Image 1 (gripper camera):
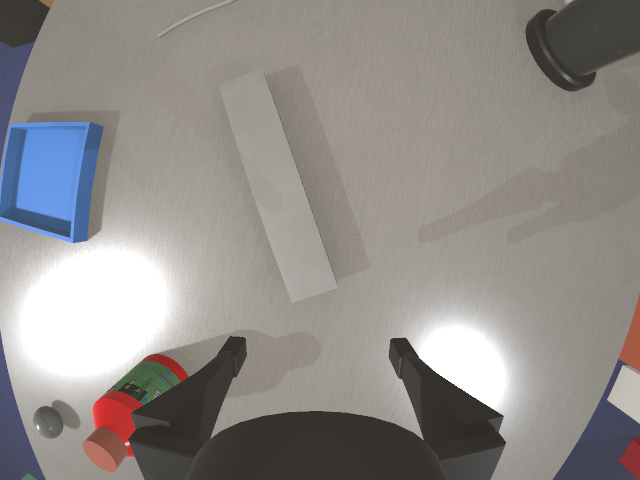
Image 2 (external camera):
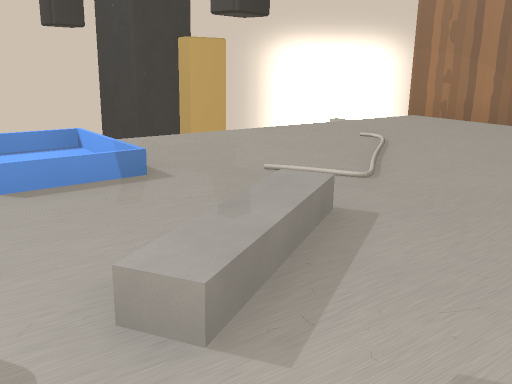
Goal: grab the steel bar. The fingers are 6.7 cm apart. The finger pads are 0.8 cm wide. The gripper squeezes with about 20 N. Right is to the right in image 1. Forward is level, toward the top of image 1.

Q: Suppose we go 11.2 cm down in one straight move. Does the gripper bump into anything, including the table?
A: Yes.
